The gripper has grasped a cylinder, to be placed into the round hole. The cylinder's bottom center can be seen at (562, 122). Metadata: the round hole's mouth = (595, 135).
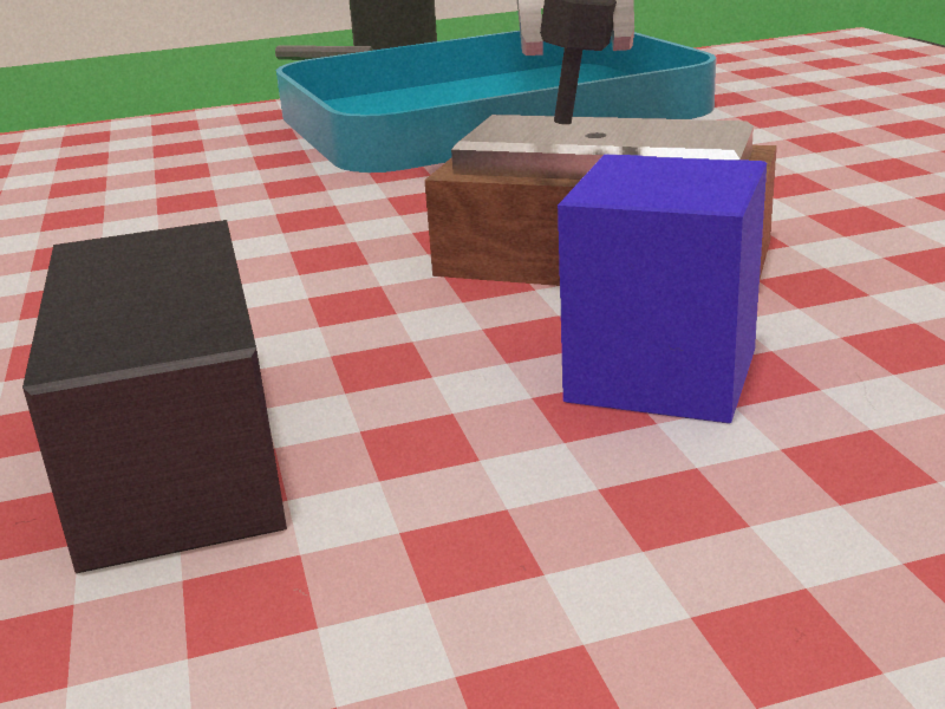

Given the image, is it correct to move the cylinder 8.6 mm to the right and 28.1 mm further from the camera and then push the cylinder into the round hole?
No. Tilt the cylinder's tail end 10° to the left, pivoting on its bottom. Then make that move, and push it straight in.
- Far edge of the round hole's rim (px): (595, 132)
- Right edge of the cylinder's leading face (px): (571, 123)
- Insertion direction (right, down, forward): [0.06, 0.89, 0.45]
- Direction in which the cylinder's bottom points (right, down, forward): [-0.11, 0.88, 0.45]
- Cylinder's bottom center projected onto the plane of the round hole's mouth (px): (563, 166)
